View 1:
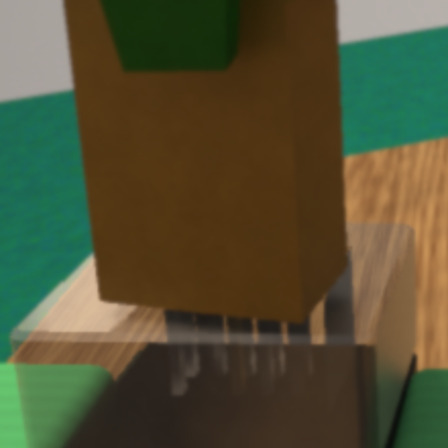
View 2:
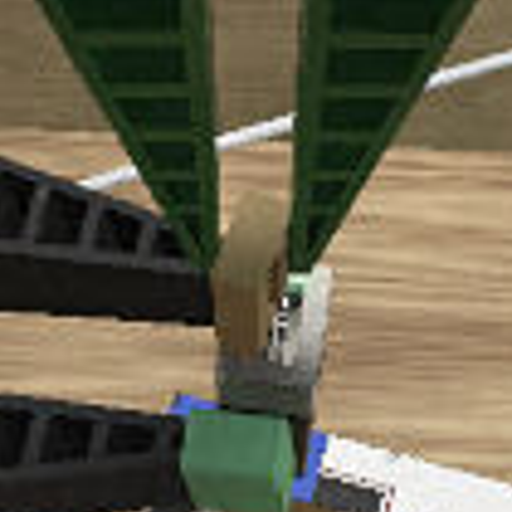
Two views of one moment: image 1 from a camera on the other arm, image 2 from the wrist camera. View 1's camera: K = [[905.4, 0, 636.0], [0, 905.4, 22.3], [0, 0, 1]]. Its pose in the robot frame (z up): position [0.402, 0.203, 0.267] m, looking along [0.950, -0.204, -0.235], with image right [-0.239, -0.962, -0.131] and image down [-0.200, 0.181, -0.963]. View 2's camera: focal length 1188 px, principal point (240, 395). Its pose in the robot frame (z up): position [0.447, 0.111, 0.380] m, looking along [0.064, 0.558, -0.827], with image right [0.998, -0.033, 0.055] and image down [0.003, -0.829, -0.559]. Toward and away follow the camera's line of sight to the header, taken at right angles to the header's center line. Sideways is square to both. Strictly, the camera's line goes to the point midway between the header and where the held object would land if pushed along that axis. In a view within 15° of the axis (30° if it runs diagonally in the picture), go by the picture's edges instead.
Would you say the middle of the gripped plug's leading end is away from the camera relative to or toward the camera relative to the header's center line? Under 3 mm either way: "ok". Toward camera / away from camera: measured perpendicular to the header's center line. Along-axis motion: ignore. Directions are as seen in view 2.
ok
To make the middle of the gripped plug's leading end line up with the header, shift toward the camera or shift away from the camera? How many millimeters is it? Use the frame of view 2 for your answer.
Away, 0.4 mm
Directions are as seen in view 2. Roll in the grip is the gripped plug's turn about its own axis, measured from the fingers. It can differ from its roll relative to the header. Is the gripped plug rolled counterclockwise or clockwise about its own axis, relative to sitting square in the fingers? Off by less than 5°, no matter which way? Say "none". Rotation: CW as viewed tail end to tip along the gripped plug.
Clockwise
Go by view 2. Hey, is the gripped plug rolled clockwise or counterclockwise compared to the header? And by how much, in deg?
Clockwise, 9°
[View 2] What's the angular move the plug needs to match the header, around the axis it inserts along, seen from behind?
9 degrees counterclockwise
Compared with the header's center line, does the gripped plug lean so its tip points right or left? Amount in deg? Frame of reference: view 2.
0°
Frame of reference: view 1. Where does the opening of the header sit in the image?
(235, 270)
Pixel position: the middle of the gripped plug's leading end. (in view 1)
(229, 287)
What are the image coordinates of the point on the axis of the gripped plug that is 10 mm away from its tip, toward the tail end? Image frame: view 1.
(217, 142)
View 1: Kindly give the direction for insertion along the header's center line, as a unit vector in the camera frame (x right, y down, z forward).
[-0.05, 0.96, 0.26]
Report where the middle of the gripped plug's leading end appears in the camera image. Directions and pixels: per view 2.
(251, 318)
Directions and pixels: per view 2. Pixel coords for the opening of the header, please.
(275, 319)
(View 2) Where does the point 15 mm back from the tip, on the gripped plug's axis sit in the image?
(251, 267)
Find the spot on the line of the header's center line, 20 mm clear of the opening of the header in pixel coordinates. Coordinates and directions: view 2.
(278, 249)
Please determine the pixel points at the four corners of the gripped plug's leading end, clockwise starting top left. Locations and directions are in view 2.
(244, 276), (285, 288), (258, 362), (216, 349)
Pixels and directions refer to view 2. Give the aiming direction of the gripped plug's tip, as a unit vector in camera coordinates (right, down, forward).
[0.01, 0.41, 0.91]
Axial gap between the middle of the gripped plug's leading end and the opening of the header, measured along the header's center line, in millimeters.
0.9 mm
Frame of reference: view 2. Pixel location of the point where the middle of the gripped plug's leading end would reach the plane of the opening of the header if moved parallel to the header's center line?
(251, 321)
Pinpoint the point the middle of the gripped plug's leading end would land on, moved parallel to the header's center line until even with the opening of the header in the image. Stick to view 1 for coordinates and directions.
(230, 299)
